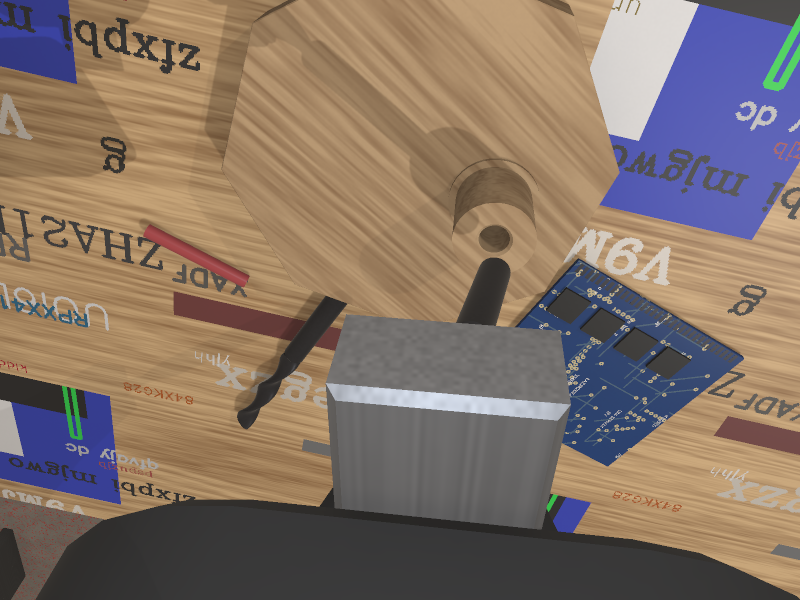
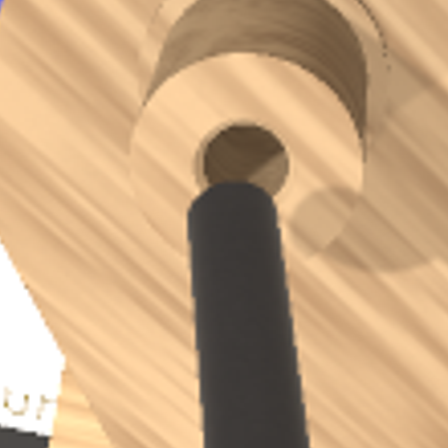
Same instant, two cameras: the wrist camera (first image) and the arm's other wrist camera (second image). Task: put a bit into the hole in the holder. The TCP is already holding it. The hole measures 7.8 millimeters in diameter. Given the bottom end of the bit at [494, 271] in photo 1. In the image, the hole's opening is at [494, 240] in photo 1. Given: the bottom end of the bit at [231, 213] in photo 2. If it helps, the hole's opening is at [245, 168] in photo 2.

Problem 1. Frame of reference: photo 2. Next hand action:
Tilt the bit's tail end 10 degrees to the left and 9 degrees toward the viewer, pivoting on its leading end. Move the bit 1.2 mm away from the viewer. Then guide it straight in.
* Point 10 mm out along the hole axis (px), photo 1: [494, 261]
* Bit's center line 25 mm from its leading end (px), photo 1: [479, 315]
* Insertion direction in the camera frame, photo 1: [0.11, -0.58, 0.81]
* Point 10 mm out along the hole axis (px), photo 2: [235, 215]
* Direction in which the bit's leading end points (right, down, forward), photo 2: [-0.04, -0.72, 0.69]
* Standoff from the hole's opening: 12.3 mm
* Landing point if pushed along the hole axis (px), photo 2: [243, 155]
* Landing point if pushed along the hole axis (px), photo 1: [494, 244]
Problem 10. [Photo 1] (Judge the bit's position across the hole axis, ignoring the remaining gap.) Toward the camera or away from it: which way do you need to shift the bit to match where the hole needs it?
Toward
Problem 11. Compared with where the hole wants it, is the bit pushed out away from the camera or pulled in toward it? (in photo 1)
Pushed out
